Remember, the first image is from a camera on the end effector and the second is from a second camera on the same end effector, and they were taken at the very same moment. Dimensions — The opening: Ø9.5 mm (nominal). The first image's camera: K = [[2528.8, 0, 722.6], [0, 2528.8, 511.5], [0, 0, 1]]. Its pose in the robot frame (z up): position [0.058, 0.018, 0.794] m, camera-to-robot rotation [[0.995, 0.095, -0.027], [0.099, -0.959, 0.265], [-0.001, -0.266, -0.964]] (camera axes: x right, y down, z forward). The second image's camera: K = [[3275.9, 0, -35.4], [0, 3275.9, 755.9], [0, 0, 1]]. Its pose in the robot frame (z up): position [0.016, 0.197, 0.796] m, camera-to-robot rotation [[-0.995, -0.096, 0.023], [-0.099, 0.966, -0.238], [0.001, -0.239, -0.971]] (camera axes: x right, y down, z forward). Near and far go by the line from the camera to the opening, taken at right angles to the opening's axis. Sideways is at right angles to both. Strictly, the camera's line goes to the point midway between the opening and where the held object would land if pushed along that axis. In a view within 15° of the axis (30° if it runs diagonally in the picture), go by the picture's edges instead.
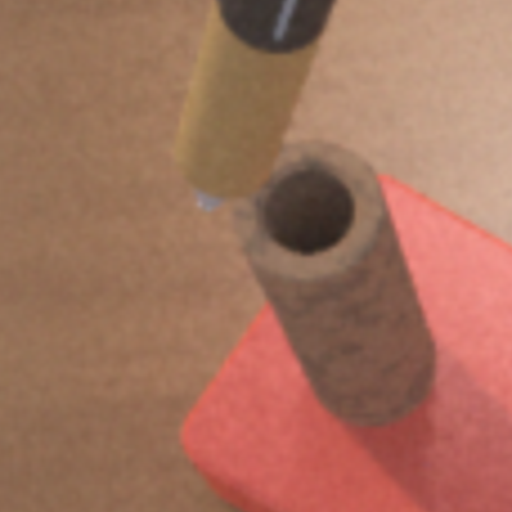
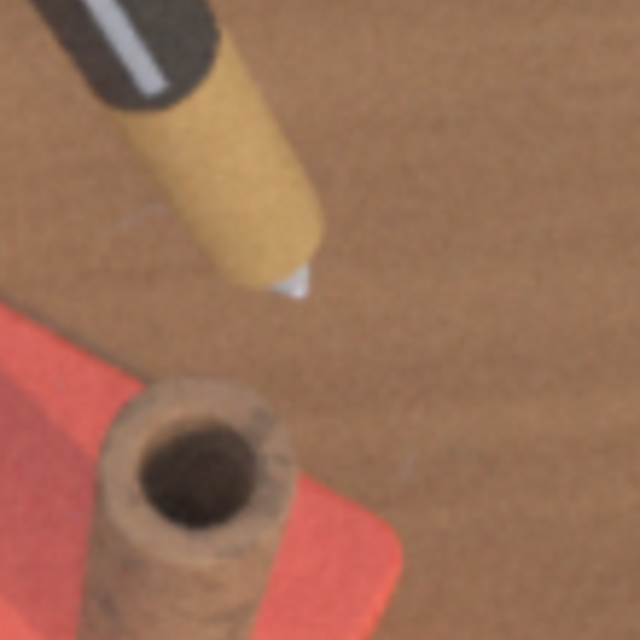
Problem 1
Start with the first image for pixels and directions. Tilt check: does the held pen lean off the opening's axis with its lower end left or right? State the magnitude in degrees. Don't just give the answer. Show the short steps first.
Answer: Lower end at (207, 206)
30 mm back along its center line: (250, 72)
If it were straight, that would be at (135, 68)
The difference has a component of 102.7 px right
At about 12.09 px/mm, that's 102.7 / 12.09 = 8.5 mm
Its top leans asin(8.5 / 30) = 16° that way, so its lower end points left
Answer: left, 16°
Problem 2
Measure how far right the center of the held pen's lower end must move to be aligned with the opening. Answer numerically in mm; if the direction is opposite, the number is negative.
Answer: 8.8
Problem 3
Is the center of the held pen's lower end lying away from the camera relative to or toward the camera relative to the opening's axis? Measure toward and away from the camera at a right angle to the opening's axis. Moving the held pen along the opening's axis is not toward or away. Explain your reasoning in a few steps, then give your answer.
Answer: The first image: lower end at (207, 206), opening at (308, 209)
The second image: lower end at (299, 290), opening at (197, 468)
Let g be the gap along the axis, d the offset away from the first image's camera, and s the offset to the right in the first image
s ≈ -8.8 mm
In the first image it looks 3.7 mm out along the axis: 0.41 g + 0.91 d + 0.04 s = 3.7
In the second image it looks 14.2 mm out along the axis: 0.33 g - 0.74 d - 0.58 s = 14.2
Solving: g = 18.7 mm, d = -4.0 mm
Answer: toward
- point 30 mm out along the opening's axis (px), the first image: (255, 83)
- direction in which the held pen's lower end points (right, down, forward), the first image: [-0.31, 0.26, 0.91]
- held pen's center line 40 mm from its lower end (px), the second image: (161, 66)
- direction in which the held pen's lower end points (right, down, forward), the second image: [0.31, 0.22, 0.93]
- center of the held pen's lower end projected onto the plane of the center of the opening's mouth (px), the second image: (275, 379)
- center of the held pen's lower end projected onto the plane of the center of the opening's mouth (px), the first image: (243, 276)
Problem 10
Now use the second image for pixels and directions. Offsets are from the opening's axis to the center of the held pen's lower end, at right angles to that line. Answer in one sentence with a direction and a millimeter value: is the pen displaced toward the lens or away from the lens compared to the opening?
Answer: It is displaced 8.6 mm away from the lens.
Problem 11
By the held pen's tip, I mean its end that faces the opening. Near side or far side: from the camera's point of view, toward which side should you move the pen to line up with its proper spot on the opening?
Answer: Near side
